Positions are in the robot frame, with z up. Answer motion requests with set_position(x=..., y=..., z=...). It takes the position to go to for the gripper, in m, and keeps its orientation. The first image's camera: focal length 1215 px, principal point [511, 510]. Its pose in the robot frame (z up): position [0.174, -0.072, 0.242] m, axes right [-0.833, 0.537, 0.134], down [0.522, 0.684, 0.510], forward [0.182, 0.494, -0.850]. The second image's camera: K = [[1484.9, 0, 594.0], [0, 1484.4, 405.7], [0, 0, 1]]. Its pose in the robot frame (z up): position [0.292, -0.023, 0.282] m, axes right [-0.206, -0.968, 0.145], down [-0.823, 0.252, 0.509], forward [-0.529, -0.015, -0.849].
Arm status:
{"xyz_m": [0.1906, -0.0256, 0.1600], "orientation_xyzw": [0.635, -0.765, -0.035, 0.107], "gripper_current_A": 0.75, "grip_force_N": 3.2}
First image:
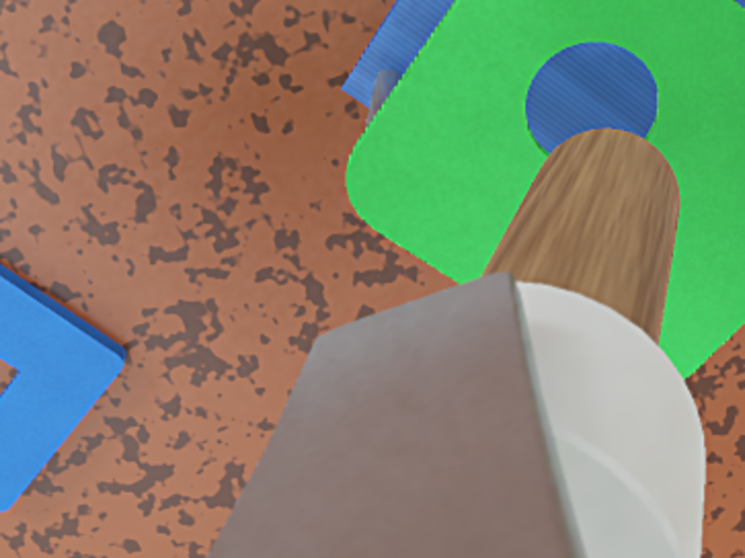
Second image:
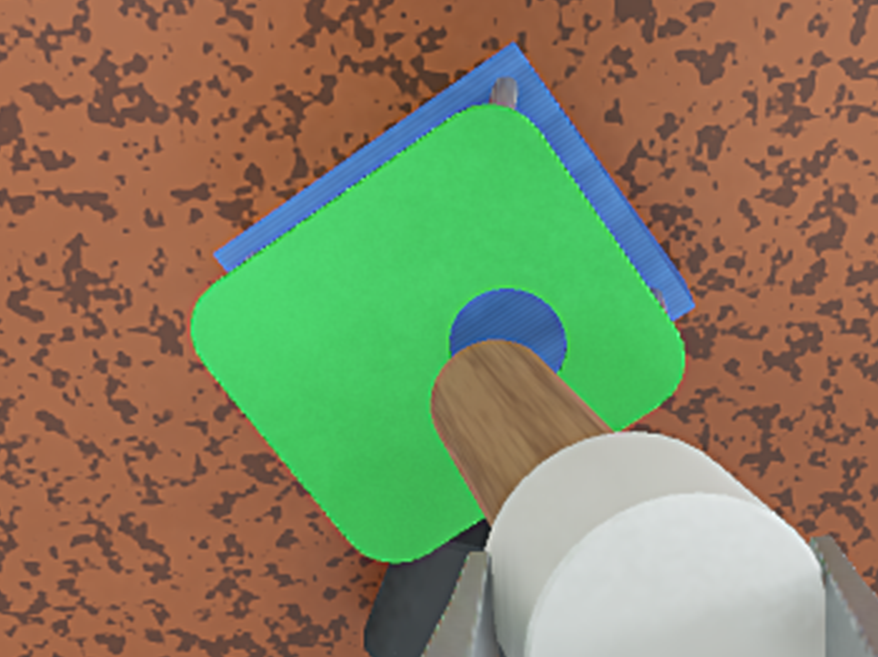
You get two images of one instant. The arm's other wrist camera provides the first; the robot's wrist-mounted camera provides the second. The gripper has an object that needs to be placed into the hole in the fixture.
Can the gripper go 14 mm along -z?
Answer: set_position(x=0.1906, y=-0.0256, z=0.1460)

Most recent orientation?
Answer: [0.635, -0.765, -0.035, 0.107]

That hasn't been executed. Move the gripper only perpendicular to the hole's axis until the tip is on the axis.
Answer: set_position(x=0.1905, y=-0.0267, z=0.1601)
